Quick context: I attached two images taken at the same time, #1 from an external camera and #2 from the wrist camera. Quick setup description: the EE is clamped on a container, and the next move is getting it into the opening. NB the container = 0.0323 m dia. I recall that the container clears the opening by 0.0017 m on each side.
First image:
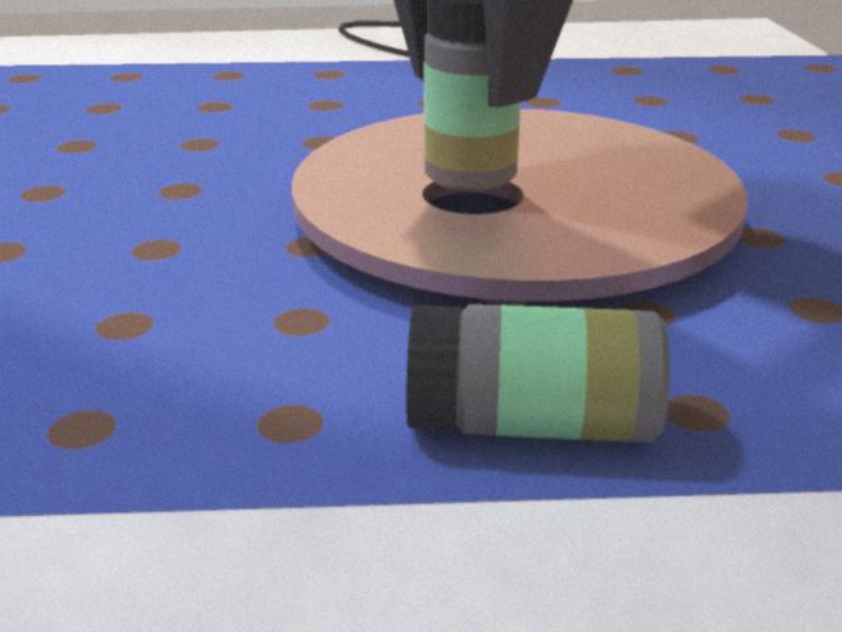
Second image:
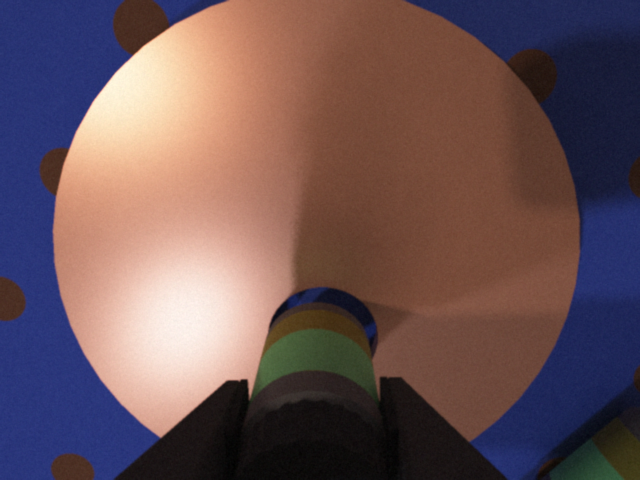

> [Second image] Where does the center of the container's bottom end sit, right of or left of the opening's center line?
left

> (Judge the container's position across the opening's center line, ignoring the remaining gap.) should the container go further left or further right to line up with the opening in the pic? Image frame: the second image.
further right

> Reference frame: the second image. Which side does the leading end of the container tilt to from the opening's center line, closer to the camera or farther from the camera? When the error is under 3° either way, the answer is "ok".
ok
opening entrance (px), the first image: [472, 193]
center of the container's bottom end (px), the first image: [470, 175]
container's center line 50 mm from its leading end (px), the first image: [474, 30]
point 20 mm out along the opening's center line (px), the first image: [474, 139]
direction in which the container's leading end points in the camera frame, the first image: [0.00, 0.87, 0.49]
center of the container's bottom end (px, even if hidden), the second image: [317, 347]
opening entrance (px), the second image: [322, 338]
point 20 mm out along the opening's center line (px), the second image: [322, 372]
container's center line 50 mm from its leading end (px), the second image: [312, 463]
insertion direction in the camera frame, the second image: [0.01, -0.28, 0.96]
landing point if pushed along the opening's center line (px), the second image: [317, 338]
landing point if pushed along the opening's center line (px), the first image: [470, 192]
